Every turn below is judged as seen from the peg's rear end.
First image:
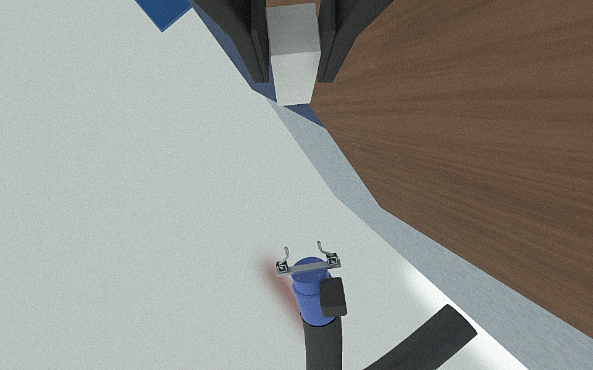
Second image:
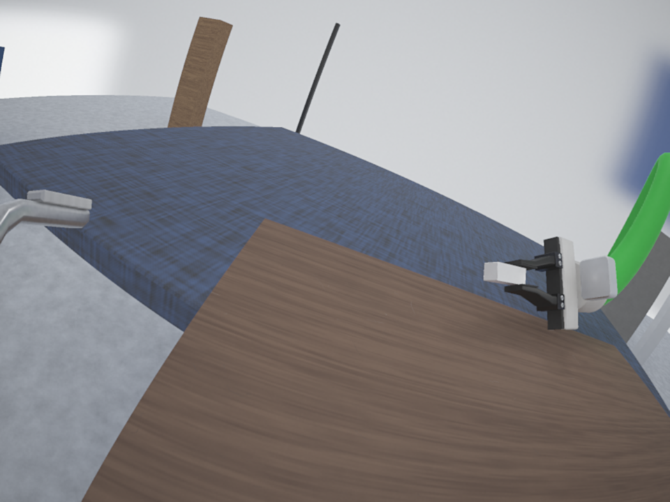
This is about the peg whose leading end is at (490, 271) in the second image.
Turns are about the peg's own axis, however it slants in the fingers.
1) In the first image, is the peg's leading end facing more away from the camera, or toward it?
away
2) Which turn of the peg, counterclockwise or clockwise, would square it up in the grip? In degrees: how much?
clockwise, 6 degrees
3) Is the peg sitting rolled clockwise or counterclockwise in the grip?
counterclockwise
